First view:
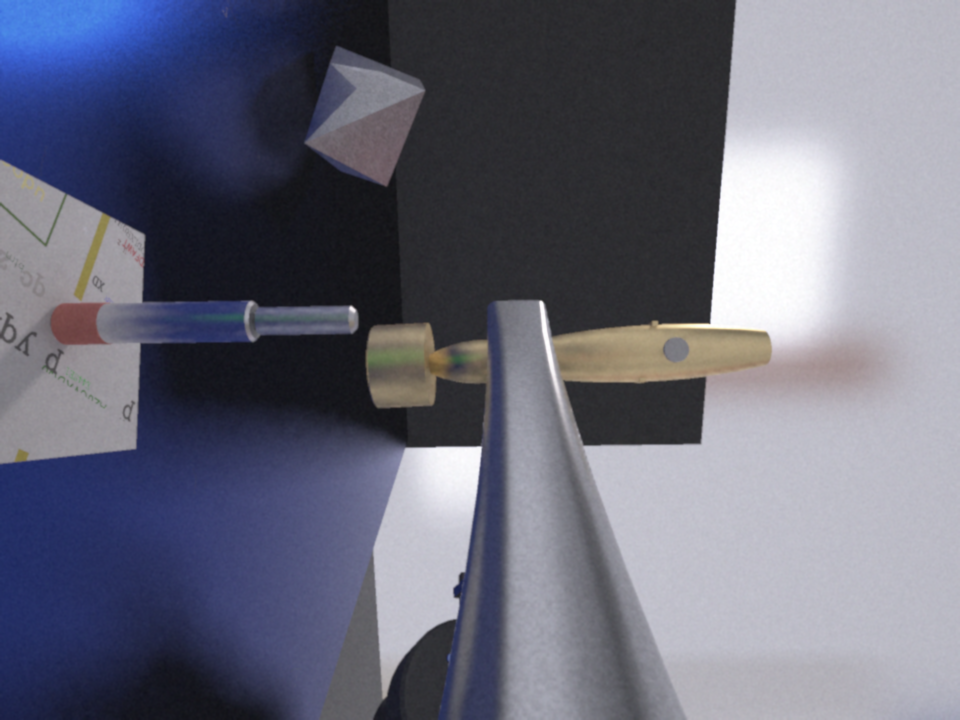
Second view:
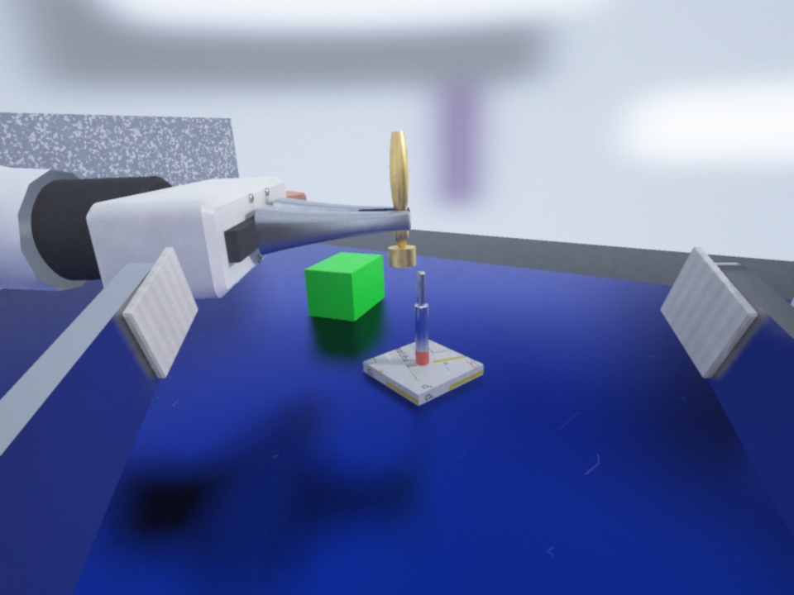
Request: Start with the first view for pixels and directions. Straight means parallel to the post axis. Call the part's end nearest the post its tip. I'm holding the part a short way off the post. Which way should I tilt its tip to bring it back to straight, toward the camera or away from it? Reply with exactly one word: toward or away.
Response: toward
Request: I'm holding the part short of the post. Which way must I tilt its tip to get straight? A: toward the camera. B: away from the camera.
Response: A
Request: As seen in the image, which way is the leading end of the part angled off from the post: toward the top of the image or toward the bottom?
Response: bottom
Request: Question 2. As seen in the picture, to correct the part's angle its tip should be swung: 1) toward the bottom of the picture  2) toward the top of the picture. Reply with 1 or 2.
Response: 2
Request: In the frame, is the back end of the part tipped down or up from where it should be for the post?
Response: up
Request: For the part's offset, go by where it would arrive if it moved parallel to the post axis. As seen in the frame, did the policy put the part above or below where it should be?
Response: Below
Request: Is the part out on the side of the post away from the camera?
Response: No
